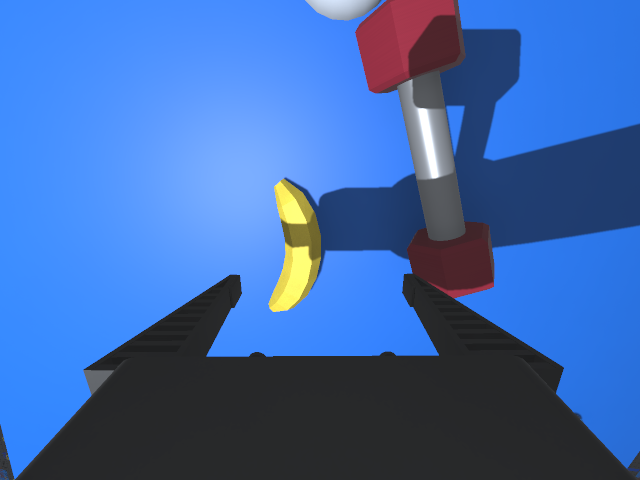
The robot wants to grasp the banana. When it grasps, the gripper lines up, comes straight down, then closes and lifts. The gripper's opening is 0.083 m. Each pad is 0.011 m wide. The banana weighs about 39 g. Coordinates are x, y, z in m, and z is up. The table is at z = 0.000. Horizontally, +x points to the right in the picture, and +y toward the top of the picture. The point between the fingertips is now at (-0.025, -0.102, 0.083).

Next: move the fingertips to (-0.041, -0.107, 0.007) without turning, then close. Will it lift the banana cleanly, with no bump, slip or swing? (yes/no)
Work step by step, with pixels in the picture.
Open fingertips: (247, 243) and (355, 243)
Their height above the table: 0.007 m
Way in: clear.
The fingers overlap it by 0.016 m from their tips.
Width at the pads: 0.026 m
Once gripped, the pads press on it head-on.
Weight: about 39 g
Center of mass: (296, 254), 0.009 m horizontally from the middle of where it's gripped
The pads can hold that.
Answer: yes
